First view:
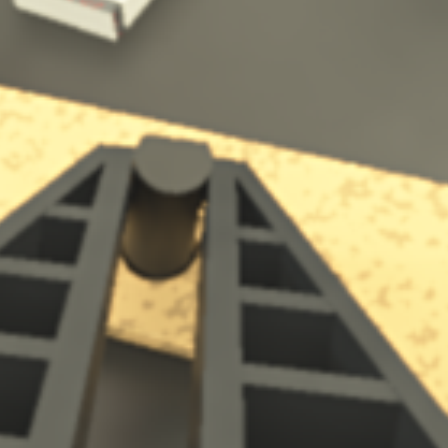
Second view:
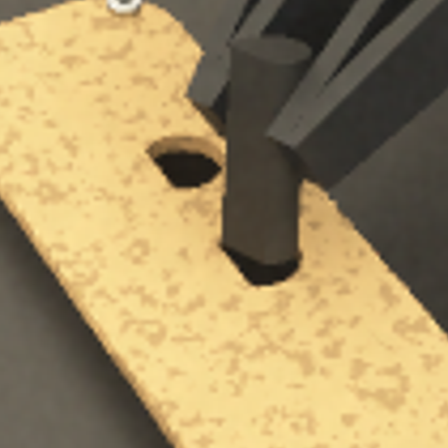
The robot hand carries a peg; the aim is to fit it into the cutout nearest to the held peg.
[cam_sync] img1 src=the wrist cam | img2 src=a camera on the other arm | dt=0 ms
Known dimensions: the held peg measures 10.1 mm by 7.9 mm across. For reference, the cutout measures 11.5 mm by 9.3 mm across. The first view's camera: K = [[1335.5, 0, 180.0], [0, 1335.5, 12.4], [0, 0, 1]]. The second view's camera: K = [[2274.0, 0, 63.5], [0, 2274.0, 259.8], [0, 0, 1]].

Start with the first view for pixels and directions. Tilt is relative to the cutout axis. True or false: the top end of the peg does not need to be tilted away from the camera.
False
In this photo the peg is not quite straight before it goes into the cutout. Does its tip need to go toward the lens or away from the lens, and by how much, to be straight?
Toward the lens, 16°
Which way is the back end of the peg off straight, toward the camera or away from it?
Toward the camera, by 16°.
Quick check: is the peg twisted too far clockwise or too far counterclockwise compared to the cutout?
counterclockwise
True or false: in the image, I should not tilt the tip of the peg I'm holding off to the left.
True
